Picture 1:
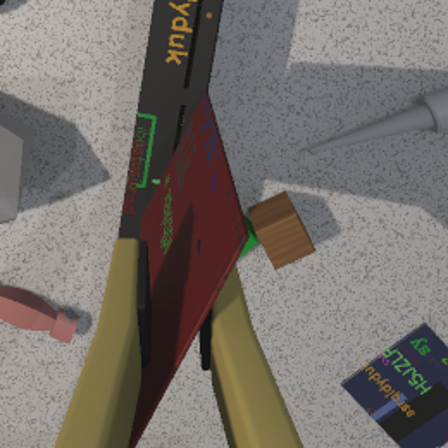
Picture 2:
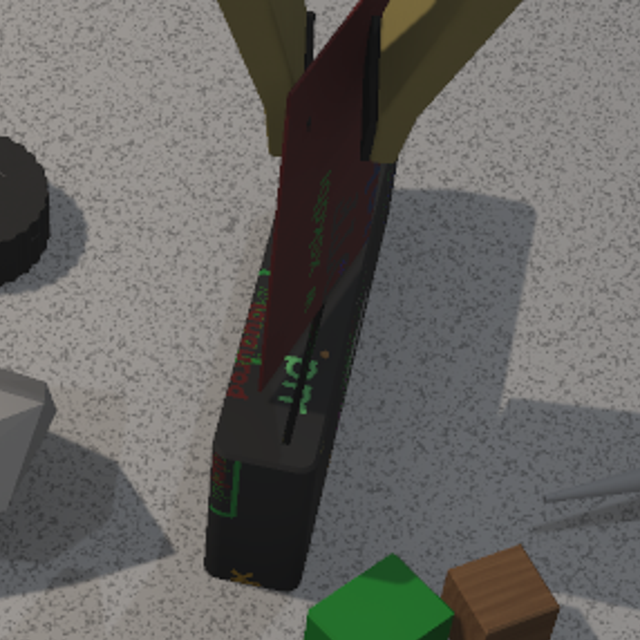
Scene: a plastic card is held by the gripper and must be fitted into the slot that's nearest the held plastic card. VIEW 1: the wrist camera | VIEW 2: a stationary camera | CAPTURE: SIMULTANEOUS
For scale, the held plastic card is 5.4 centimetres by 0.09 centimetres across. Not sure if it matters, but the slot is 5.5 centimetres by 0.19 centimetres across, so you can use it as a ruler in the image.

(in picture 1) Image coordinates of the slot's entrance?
(171, 176)
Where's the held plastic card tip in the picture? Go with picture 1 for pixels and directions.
(173, 156)
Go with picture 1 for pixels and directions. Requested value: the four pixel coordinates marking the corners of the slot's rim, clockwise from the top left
(180, 105), (185, 106), (162, 244), (157, 243)
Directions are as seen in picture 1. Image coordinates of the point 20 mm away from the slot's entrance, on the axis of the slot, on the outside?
(172, 205)
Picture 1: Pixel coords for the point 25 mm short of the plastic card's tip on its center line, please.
(175, 191)
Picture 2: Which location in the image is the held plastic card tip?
(314, 313)
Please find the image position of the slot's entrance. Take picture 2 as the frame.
(308, 352)
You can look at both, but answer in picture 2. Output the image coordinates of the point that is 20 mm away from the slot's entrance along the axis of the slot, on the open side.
(316, 291)
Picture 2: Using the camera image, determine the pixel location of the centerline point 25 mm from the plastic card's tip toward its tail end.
(324, 235)
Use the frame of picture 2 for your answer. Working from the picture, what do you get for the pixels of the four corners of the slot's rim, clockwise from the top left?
(326, 265), (334, 266), (290, 443), (281, 442)
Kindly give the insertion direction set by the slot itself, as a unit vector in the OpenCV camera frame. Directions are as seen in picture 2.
[-0.05, 0.48, 0.88]
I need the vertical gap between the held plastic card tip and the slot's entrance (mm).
2.9
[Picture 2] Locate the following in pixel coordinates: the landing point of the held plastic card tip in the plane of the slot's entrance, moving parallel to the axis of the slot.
(313, 322)
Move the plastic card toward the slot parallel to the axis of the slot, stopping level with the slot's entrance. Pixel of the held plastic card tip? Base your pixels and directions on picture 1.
(173, 152)
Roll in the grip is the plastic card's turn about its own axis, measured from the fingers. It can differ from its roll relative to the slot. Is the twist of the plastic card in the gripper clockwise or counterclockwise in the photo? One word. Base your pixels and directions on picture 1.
clockwise
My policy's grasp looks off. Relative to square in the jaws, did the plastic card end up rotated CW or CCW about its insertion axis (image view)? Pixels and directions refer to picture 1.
CW
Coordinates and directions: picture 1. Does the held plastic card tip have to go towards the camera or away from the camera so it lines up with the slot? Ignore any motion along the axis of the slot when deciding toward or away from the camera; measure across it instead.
away
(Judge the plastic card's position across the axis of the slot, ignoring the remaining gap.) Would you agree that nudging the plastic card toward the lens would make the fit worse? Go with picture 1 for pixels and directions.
Yes
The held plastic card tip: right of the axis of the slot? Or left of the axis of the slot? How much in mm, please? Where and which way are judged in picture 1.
1.2 mm right
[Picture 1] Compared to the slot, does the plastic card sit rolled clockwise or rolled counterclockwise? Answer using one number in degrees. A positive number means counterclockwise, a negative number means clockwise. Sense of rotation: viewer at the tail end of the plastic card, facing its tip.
-17
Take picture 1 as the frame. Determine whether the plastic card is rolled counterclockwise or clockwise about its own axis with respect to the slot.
clockwise
